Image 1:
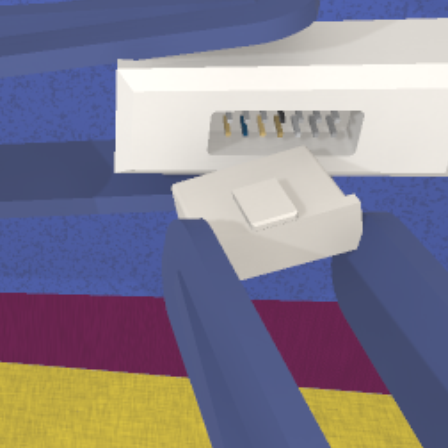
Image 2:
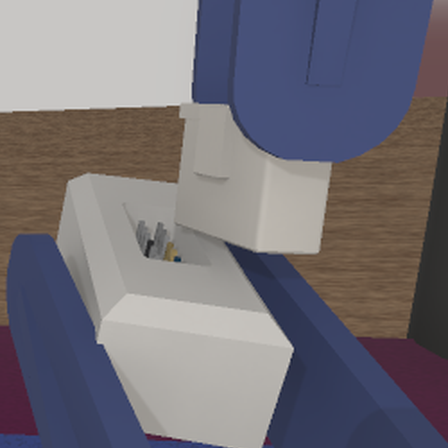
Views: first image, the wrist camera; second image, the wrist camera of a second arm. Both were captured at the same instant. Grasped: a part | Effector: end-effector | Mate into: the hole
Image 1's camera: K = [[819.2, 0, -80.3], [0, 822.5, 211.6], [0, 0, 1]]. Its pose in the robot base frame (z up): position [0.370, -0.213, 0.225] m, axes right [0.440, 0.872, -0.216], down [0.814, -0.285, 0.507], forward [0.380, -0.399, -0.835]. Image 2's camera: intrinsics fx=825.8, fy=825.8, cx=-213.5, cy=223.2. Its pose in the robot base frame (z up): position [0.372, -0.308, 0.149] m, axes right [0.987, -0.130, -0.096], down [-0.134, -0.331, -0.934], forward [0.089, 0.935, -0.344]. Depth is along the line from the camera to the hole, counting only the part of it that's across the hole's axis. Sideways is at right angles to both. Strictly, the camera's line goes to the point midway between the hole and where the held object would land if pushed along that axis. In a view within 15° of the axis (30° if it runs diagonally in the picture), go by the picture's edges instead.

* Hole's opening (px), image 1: (283, 133)
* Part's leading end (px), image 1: (240, 183)
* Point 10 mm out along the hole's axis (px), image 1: (292, 173)
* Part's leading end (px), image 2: (239, 237)
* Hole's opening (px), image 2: (163, 231)
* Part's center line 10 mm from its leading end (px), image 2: (249, 158)
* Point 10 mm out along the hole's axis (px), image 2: (180, 160)
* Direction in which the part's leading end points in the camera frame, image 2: [-0.04, 0.99, 0.16]
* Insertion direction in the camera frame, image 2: [-0.05, 0.93, 0.37]
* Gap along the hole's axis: 2.4 mm
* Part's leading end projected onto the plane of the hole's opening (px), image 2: (234, 255)
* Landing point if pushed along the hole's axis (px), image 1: (239, 174)

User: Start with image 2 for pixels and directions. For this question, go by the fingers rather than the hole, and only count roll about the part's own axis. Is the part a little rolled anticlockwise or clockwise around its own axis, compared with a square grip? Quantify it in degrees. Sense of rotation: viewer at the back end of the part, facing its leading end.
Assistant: Anticlockwise, 18 deg

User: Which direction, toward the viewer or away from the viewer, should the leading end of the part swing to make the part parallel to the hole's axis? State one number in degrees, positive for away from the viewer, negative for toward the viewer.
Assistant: 11

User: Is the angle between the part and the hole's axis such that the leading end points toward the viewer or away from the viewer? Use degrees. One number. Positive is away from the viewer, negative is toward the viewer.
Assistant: -11

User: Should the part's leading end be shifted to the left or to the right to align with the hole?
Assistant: Left

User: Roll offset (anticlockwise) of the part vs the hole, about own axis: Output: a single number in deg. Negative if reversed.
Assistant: 13

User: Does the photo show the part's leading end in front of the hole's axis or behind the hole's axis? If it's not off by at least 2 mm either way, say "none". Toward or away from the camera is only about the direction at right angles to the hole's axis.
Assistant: In front

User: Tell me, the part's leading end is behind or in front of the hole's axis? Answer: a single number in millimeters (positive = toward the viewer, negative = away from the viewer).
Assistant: 3.1

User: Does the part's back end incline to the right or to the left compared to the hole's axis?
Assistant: Left
